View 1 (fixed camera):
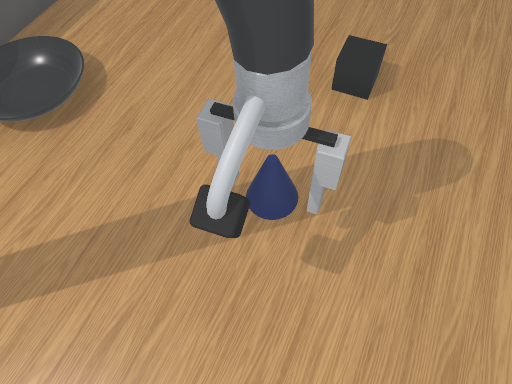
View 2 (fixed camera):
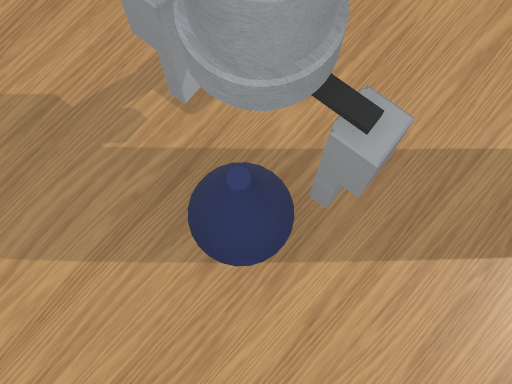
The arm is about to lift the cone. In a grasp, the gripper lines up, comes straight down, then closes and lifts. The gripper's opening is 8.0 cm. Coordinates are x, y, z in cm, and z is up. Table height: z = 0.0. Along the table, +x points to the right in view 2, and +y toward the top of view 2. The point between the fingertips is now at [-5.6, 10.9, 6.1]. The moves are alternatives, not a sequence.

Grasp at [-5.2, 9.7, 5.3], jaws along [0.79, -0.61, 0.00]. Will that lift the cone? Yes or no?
No

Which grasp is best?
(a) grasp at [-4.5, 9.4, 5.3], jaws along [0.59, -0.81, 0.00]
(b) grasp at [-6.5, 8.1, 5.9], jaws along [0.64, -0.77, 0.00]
(b)

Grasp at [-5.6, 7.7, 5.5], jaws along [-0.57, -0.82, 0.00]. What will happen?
It's held firmly, and lifts cleanly.
